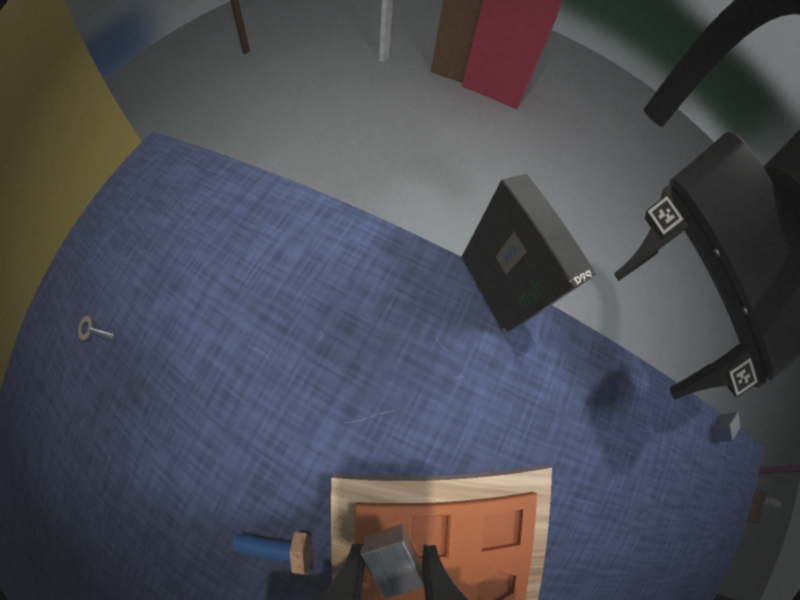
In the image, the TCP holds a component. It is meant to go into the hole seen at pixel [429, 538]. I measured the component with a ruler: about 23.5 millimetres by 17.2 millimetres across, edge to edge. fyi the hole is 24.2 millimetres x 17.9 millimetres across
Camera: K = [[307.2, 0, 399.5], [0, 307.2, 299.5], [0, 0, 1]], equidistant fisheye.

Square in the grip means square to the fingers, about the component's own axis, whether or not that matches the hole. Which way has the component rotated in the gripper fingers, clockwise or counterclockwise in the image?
Counterclockwise

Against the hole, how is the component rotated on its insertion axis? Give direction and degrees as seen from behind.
Anticlockwise 24°

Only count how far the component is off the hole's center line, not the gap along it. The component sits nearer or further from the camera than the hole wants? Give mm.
Nearer, 5.1 mm.

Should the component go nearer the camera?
No

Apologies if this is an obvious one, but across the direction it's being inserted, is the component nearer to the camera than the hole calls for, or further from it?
nearer

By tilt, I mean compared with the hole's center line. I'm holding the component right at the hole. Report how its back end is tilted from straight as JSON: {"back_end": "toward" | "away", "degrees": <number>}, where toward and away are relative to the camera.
{"back_end": "toward", "degrees": 3}

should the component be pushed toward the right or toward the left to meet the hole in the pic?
toward the right

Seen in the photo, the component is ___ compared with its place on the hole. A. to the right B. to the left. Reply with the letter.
B

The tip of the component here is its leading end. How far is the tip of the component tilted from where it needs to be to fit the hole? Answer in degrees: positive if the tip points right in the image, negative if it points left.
+3°

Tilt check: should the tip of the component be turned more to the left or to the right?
left
